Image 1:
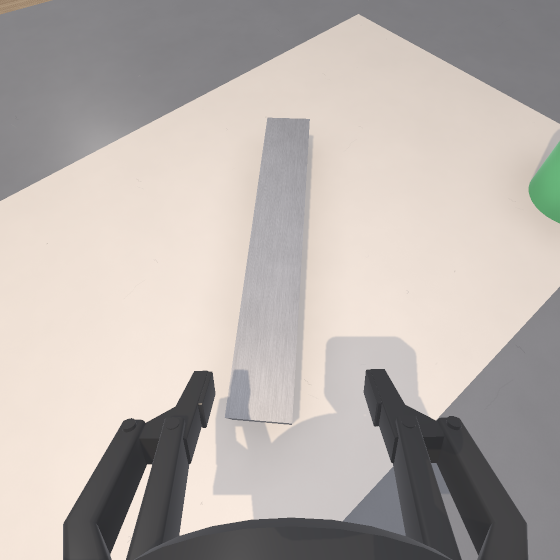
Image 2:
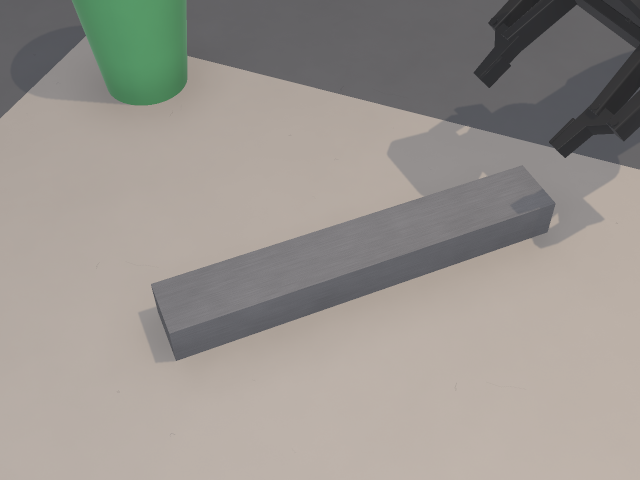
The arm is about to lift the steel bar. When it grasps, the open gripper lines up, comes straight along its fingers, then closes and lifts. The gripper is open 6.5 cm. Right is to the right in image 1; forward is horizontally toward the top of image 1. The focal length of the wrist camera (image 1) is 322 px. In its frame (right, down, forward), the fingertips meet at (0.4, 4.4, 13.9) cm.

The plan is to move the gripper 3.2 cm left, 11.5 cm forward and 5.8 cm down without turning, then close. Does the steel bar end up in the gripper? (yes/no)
no
